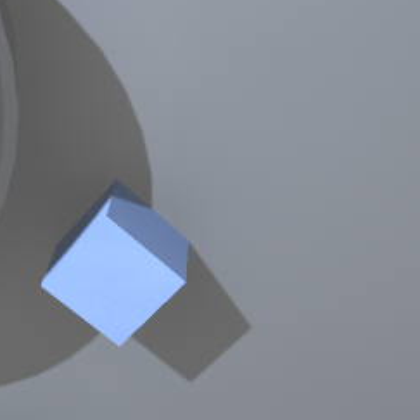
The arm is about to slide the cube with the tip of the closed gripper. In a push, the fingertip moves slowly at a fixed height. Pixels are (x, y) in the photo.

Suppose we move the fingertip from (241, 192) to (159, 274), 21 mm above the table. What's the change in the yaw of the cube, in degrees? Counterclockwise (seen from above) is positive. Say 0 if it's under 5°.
-26
